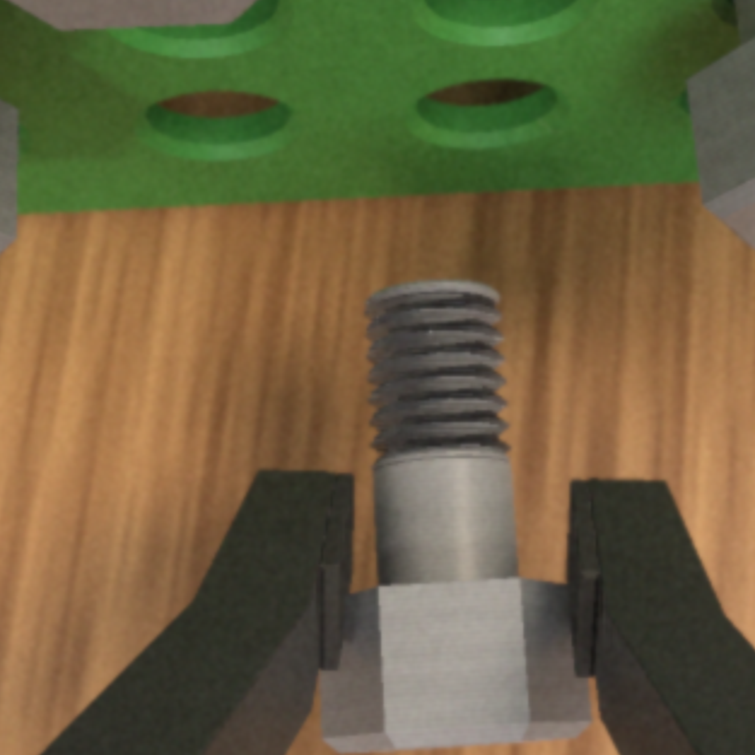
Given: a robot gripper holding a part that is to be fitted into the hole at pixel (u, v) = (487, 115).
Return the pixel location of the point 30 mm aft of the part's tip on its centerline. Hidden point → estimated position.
(452, 655)
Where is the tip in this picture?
(431, 297)
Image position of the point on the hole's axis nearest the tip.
(504, 311)
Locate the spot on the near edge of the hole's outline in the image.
(486, 84)
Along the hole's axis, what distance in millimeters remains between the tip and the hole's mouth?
19.2 mm
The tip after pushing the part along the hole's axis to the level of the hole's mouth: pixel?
(417, 94)
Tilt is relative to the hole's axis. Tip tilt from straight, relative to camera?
3° toward the camera.
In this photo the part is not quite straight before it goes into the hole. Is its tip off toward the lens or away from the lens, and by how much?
Toward the lens, 3°
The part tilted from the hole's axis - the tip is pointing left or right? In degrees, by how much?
right, 1°
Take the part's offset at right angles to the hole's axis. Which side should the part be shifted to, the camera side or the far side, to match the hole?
The far side, 5.6 mm.
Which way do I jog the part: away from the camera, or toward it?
away
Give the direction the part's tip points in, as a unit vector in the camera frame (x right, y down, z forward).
[-0.06, -0.96, 0.28]
